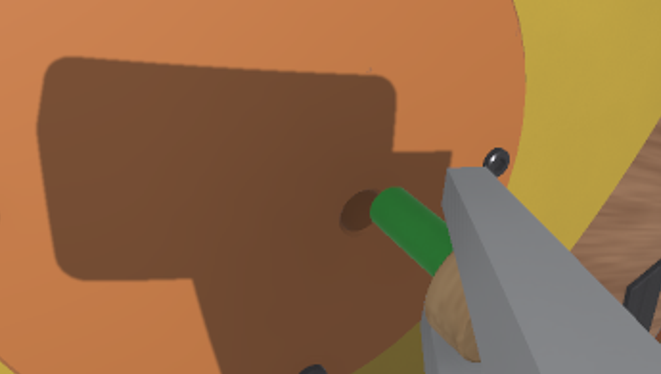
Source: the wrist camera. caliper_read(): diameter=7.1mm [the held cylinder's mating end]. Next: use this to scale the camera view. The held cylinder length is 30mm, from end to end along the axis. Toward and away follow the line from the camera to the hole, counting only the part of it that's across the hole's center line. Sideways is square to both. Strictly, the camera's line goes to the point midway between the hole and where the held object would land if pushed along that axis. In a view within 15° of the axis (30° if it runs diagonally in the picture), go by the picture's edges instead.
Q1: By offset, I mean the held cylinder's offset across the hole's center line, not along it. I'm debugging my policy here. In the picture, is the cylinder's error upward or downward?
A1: Upward
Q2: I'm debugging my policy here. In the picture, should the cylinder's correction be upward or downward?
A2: Downward
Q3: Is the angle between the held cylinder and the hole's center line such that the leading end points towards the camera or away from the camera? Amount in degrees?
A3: away, 2 degrees
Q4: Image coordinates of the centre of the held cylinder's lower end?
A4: (389, 206)
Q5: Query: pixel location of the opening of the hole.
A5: (363, 213)
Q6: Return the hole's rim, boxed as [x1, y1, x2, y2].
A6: [342, 192, 383, 233]
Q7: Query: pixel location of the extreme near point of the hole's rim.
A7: (350, 201)
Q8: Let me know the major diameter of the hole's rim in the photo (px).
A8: 48 px
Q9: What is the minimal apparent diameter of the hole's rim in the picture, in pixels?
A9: 33 px
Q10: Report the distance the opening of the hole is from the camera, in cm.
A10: 11.1 cm
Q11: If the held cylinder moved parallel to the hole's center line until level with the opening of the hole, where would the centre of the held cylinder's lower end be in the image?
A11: (371, 191)
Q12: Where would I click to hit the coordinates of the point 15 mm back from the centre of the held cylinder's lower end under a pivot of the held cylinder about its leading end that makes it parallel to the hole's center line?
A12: (446, 254)
